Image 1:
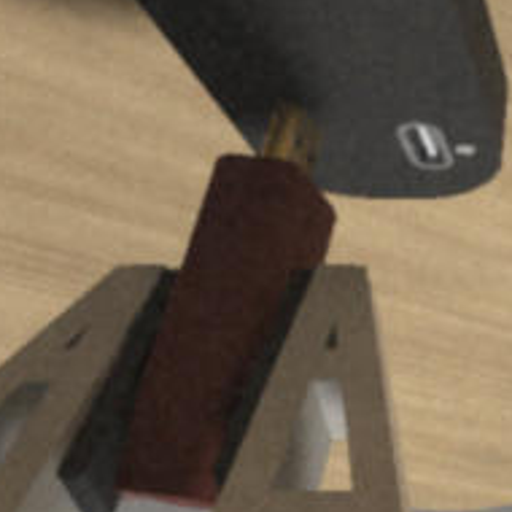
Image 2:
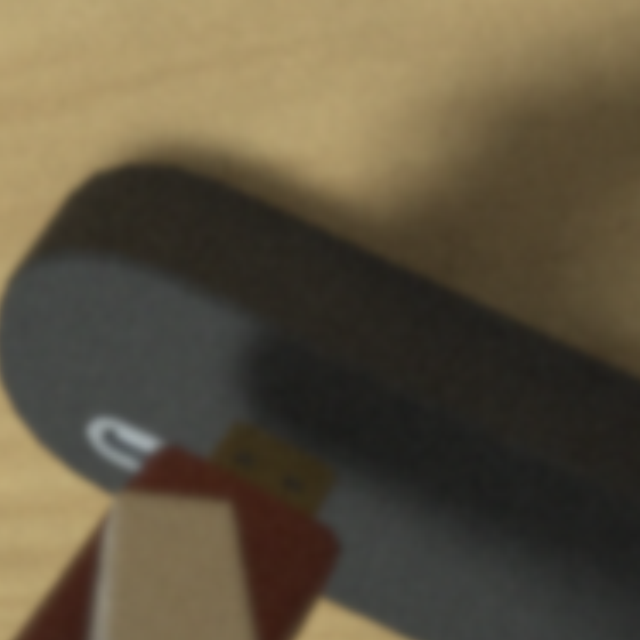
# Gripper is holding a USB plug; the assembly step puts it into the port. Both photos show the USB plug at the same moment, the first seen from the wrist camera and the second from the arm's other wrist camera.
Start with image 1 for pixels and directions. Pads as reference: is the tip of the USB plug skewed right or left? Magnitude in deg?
Right, 7°
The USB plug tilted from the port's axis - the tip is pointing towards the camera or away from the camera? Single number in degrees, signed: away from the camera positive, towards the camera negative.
-5
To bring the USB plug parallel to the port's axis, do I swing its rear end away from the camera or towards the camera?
Towards
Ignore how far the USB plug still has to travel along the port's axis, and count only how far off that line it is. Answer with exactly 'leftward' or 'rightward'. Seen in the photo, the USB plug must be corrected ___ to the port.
rightward
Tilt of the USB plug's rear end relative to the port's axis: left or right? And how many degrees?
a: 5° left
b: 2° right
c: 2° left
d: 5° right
a
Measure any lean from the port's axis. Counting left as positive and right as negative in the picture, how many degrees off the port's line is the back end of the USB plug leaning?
5°
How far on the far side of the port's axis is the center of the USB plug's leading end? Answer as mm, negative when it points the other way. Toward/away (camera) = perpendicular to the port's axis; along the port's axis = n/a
-5
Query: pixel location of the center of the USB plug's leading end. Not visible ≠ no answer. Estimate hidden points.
(301,119)
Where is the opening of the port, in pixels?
(425,146)
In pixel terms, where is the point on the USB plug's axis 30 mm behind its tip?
(208,426)
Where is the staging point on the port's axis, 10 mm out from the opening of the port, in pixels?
(415,232)
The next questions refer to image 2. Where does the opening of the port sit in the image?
(153,458)
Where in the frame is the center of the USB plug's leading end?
(284,453)
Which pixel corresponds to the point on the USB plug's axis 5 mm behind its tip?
(253,499)
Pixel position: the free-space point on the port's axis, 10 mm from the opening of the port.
(93,559)
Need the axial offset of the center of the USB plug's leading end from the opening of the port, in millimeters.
2 mm
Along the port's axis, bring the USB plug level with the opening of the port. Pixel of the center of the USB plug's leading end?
(294,434)
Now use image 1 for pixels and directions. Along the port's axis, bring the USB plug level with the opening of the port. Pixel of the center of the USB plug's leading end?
(304,103)
